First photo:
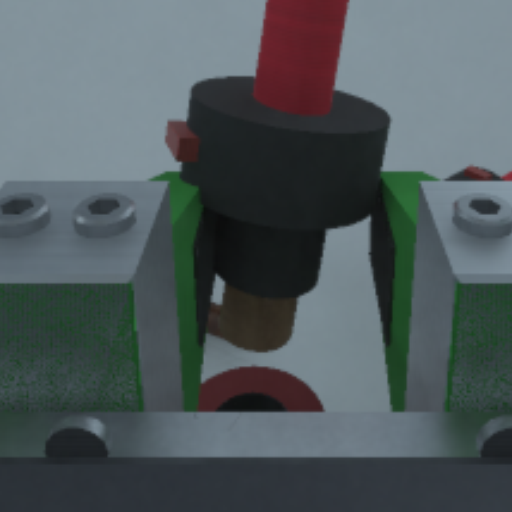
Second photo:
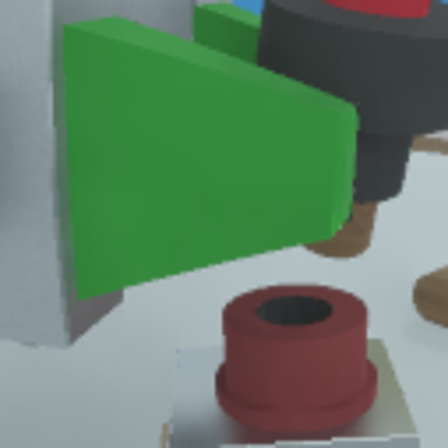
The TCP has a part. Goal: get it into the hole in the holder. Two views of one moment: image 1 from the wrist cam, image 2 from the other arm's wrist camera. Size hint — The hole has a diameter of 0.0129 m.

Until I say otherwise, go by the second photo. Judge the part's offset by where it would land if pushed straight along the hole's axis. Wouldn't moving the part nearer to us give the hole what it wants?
No
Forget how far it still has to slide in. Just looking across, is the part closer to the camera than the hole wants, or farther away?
closer
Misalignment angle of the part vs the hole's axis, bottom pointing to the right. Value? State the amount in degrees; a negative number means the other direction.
-7
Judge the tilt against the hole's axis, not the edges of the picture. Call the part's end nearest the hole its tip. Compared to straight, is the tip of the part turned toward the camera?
No
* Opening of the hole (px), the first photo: [250, 425]
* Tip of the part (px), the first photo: [255, 330]
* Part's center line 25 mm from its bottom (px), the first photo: [277, 187]
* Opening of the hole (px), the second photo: [294, 310]
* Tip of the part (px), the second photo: [332, 240]
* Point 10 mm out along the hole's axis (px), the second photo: [294, 254]
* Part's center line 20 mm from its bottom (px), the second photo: [352, 126]
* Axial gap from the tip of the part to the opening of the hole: 13.3 mm
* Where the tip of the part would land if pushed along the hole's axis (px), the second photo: [332, 315]
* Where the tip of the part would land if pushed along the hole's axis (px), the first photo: [256, 391]
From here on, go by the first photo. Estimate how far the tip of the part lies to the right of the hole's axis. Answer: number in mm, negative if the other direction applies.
+1.2
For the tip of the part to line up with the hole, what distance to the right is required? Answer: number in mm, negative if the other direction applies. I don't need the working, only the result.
-1.2
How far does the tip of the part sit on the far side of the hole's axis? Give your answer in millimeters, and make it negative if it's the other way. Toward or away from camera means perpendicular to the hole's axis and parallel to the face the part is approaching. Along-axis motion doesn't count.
+6.6
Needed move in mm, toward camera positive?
6.6 mm
